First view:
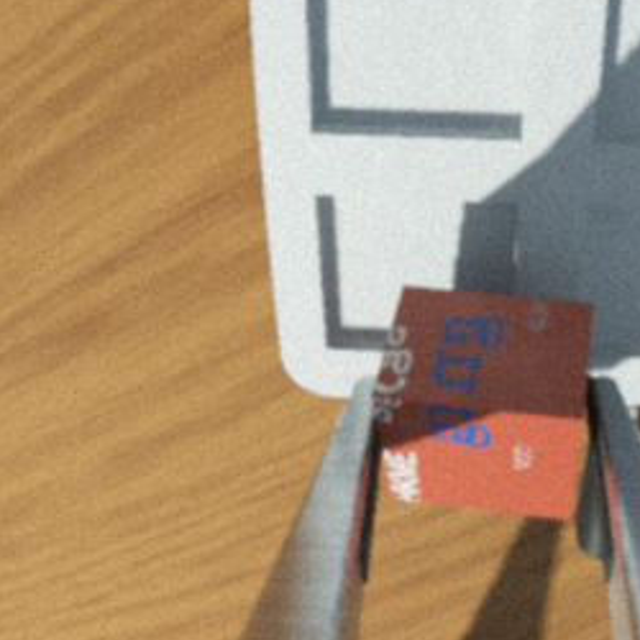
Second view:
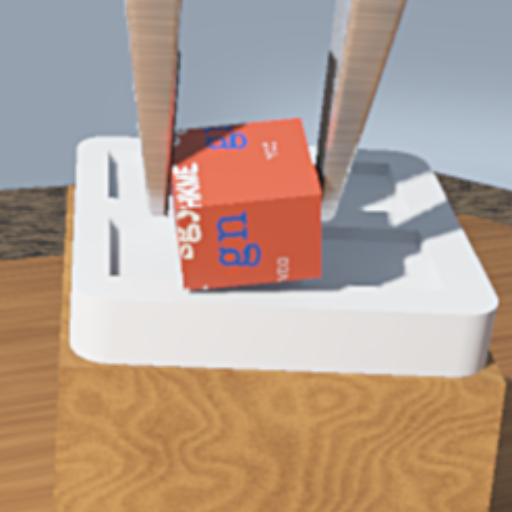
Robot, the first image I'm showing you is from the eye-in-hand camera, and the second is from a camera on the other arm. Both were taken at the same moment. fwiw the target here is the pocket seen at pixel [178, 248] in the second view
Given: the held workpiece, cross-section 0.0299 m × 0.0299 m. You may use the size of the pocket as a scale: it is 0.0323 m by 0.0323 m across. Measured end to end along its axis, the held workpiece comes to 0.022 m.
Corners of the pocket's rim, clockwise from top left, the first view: [313, 194], [518, 201], [509, 357], [325, 349]
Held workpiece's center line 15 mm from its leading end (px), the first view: [484, 427]
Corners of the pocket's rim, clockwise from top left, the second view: [108, 216], [242, 222], [254, 282], [108, 276]
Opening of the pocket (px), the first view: [416, 281]
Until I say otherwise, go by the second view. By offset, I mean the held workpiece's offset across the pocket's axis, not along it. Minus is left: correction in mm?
-15 mm
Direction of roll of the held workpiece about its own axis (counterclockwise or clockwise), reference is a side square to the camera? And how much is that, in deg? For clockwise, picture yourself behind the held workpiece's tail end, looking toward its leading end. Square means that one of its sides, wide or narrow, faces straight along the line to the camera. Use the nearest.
5.1° counterclockwise
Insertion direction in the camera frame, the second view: [-0.06, 0.86, 0.51]
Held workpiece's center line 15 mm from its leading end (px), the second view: [242, 187]
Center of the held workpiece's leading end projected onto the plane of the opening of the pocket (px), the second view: [241, 268]
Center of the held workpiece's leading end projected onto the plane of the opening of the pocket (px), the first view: [497, 328]
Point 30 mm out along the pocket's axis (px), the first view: [403, 407]
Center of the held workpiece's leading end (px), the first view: [498, 352]
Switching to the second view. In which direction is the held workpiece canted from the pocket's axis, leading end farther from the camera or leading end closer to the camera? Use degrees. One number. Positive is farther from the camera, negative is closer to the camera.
12.2
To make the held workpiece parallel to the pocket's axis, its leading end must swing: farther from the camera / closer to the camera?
Closer
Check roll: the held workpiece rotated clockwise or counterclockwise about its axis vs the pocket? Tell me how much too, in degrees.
2.0° counterclockwise
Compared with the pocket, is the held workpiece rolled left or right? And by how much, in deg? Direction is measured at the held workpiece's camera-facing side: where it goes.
2.0° right
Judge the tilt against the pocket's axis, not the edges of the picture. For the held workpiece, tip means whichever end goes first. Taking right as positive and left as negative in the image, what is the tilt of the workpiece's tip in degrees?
6.8°
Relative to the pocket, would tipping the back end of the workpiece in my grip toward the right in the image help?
Yes
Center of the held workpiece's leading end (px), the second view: [244, 243]
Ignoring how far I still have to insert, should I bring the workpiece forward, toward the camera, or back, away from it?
I should bring it back.
